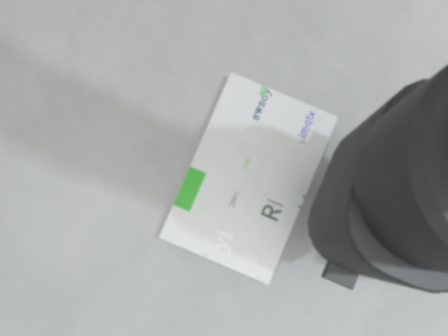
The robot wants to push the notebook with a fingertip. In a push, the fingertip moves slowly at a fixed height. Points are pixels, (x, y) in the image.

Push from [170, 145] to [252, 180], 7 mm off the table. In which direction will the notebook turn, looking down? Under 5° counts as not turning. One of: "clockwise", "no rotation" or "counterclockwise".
no rotation
